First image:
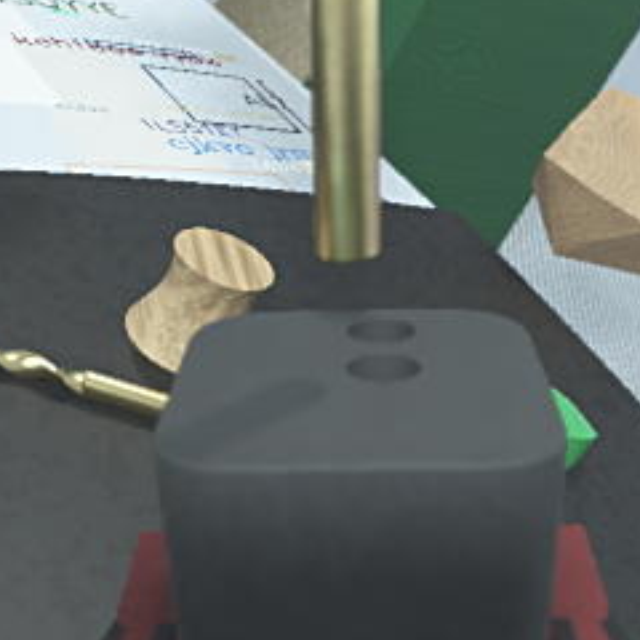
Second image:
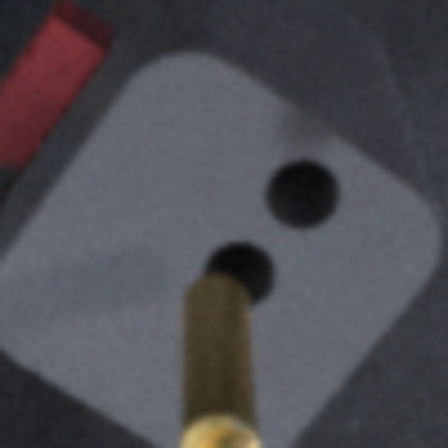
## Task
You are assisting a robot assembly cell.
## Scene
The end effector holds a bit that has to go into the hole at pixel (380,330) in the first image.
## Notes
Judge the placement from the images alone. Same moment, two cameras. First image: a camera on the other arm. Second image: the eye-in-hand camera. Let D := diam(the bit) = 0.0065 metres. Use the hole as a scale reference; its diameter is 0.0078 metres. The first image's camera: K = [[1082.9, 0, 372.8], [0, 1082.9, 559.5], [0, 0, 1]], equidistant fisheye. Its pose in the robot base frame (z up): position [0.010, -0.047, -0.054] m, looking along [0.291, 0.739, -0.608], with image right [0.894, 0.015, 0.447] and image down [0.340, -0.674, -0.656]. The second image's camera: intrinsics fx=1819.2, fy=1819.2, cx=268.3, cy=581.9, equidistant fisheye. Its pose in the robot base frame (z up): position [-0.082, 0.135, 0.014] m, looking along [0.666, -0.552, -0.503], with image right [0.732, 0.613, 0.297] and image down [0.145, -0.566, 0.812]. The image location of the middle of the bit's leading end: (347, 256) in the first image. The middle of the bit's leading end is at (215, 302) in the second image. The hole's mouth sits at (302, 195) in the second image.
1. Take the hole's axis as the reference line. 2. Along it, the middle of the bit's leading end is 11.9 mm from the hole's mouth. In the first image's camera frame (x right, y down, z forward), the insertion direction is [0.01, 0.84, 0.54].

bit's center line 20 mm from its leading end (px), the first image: (344, 57)
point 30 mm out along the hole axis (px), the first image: (379, 64)
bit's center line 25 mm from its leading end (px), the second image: (218, 422)
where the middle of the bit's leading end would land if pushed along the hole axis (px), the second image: (214, 255)
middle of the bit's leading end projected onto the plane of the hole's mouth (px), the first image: (349, 366)
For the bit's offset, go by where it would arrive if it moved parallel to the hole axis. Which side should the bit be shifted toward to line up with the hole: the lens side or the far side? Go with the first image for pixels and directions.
the far side
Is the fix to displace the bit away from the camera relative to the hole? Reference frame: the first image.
Yes
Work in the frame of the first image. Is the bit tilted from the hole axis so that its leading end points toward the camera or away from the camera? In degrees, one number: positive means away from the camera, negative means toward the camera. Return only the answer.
0
